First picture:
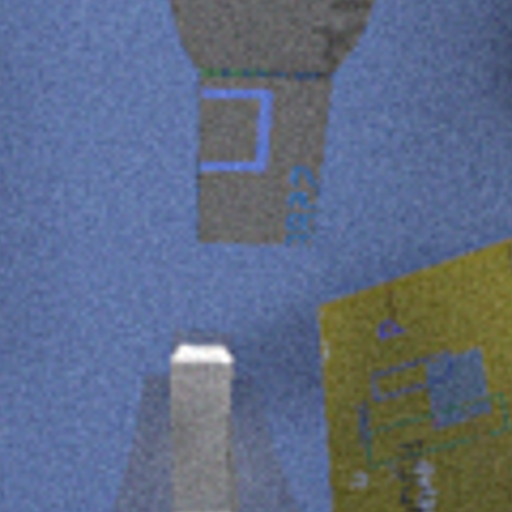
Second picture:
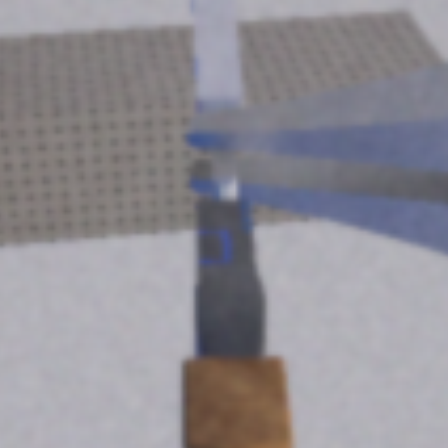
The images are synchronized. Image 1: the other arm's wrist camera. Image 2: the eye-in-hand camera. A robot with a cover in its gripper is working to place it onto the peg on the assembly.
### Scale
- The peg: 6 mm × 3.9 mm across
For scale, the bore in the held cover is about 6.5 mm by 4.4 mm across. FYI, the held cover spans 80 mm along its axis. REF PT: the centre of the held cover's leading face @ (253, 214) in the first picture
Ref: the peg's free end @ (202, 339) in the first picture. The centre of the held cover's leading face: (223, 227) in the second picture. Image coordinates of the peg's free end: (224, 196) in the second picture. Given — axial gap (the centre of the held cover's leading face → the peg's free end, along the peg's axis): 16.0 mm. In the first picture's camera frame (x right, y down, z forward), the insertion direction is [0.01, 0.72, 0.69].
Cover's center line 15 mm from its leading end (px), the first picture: (263, 78)
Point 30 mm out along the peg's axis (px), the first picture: (210, 93)
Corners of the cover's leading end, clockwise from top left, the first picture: (196, 183), (309, 185), (314, 248), (195, 245)
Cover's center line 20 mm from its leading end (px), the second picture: (227, 305)
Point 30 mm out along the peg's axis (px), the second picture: (231, 304)
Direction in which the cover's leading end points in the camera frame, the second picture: [-0.04, -0.66, 0.75]
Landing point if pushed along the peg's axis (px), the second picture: (220, 173)
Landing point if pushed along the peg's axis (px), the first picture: (245, 334)

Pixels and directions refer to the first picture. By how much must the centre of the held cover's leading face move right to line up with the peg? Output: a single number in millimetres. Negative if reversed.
-4.2

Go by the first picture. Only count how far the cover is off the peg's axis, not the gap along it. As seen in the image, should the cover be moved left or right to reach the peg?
Left

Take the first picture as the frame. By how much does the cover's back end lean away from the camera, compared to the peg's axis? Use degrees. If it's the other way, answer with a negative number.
0
